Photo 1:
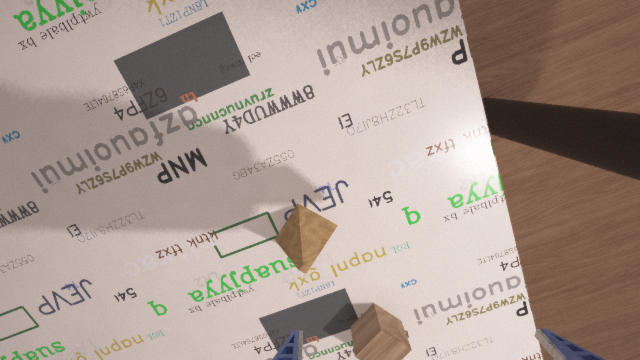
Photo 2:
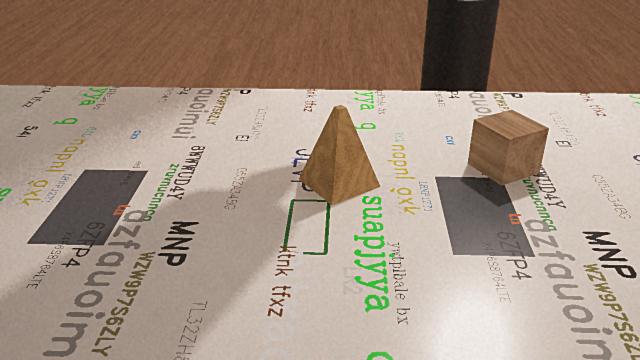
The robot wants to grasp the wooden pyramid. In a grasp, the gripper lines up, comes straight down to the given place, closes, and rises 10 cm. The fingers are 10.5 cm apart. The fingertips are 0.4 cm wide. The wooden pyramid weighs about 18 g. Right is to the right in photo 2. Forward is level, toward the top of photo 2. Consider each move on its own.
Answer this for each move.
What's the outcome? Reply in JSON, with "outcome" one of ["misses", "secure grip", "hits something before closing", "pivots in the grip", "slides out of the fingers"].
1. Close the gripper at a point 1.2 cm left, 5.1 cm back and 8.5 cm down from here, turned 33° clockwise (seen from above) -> {"outcome": "secure grip"}
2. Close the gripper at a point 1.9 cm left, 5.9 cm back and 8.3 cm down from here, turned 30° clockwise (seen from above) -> {"outcome": "secure grip"}
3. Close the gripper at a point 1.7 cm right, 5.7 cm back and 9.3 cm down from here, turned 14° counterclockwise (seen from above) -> {"outcome": "misses"}
